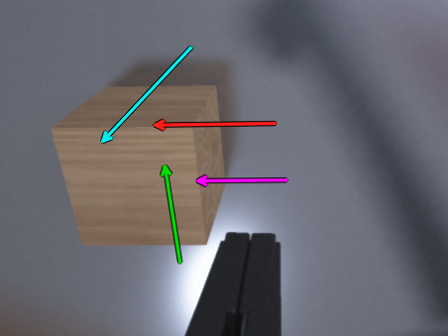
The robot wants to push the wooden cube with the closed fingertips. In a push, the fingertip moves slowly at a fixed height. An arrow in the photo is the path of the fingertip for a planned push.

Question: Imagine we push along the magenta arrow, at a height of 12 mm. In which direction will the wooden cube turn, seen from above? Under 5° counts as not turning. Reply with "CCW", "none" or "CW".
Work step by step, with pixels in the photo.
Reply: The push goes from (286, 180) to (197, 180).
In the photo, it goes mostly left.
The center of mass is at (152, 161). Projected to the push's height, it's at (160, 149).
The push's line passes below the center of mass.
Pushing left, below the center of mass, turns it clockwise.
Answer: CW
